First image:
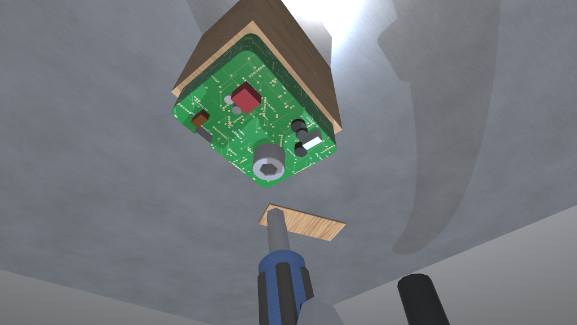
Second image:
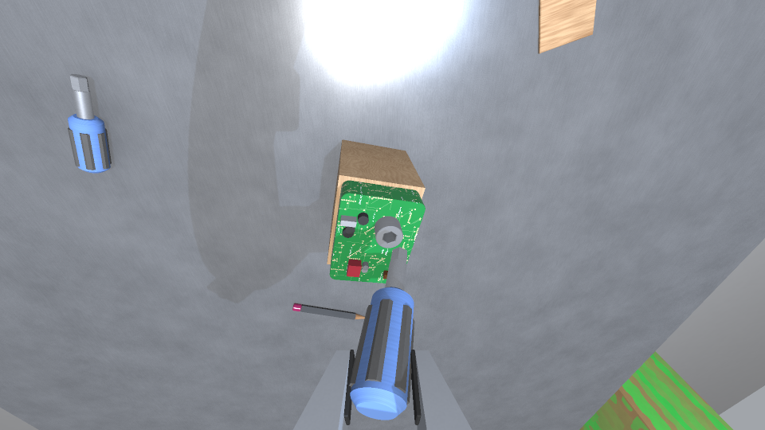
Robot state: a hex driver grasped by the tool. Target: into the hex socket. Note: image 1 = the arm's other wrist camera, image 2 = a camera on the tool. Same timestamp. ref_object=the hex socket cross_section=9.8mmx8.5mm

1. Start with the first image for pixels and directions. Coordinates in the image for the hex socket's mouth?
[268, 169]
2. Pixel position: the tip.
[275, 213]
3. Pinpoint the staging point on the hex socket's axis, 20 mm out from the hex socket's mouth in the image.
[266, 197]
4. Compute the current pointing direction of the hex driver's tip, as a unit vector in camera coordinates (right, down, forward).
[-0.12, -0.51, 0.85]
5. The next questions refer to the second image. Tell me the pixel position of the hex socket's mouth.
[389, 237]
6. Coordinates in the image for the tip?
[400, 252]
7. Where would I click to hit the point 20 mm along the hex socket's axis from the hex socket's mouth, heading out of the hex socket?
[393, 258]
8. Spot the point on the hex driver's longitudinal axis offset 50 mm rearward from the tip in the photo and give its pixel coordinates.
[387, 333]
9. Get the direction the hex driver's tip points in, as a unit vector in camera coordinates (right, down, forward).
[0.16, -0.57, 0.81]
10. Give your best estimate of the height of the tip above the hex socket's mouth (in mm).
24.7 mm
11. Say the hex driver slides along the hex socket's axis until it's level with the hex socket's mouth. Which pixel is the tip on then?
[394, 227]
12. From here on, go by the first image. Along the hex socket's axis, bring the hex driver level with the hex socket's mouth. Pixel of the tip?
[276, 178]
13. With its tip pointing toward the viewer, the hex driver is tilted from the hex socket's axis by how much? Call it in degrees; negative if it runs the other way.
-14
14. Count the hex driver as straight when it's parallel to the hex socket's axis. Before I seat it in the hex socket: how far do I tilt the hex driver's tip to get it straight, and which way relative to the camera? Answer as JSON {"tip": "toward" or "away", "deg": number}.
{"tip": "toward", "deg": 14}
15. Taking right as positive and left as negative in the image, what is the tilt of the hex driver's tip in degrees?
-7°
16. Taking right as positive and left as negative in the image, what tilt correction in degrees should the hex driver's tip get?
7°
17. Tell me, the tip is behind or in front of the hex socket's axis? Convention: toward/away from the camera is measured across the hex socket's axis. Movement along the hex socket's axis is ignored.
Behind
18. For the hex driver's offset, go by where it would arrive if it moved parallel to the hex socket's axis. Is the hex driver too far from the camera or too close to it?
Too far from the camera, by 7.0 mm.
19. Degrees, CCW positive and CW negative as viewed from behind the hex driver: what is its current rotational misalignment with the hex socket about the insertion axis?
16°
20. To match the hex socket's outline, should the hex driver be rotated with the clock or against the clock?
with
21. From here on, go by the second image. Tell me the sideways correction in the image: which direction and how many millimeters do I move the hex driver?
Left, 4.3 mm
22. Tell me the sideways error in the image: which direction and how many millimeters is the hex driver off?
Right, 4.3 mm
